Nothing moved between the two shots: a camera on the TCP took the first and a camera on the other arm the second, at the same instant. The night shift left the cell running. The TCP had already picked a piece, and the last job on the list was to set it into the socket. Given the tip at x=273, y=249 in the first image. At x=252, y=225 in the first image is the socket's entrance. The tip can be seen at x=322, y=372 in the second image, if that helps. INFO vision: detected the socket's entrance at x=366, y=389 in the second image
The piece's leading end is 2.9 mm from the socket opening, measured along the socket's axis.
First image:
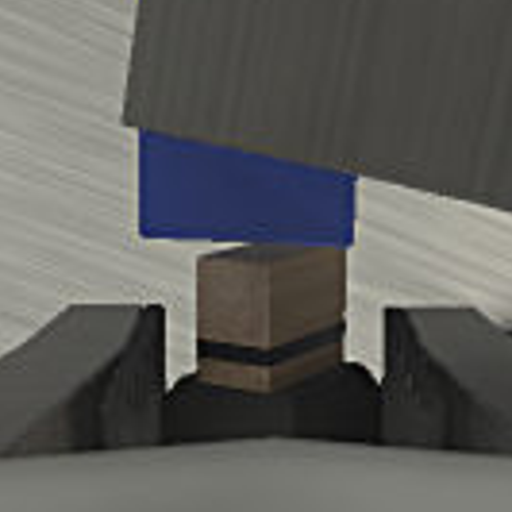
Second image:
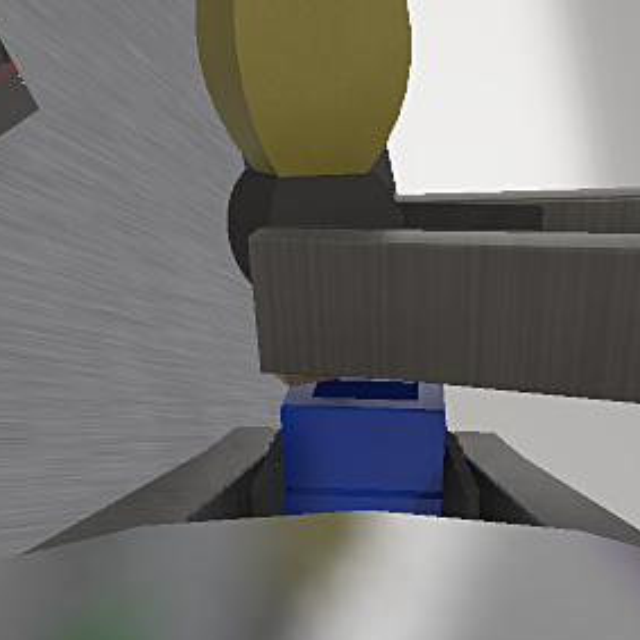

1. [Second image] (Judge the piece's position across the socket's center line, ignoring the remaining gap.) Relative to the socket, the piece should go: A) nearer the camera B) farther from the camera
B

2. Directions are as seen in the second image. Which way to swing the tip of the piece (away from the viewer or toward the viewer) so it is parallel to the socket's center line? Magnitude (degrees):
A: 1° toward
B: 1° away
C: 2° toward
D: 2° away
C

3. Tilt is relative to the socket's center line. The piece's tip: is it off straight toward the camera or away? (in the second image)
Away, by 2°.

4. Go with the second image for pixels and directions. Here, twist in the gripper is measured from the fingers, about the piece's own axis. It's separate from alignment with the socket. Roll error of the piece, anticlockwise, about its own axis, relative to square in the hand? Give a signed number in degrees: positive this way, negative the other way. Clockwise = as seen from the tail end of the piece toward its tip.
31

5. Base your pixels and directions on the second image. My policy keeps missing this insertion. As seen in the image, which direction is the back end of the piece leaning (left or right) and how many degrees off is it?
Left, 2 degrees

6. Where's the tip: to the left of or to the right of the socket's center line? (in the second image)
left

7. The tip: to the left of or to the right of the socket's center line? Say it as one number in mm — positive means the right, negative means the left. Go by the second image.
-6.6

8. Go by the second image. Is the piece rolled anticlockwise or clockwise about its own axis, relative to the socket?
anticlockwise

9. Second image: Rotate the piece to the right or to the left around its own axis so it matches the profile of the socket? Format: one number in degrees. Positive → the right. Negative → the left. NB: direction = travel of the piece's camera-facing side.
-30

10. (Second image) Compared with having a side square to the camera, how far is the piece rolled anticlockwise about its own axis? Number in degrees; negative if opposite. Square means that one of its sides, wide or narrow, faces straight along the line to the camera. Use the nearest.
23
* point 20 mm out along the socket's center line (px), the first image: x=246, y=441
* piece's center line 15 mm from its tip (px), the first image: x=273, y=403
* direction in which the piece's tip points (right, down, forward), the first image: [0.02, -0.95, -0.31]
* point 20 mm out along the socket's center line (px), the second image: x=366, y=252
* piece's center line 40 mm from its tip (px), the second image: x=305, y=62
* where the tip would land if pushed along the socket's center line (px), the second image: x=323, y=391
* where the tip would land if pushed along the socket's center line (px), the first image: x=274, y=217
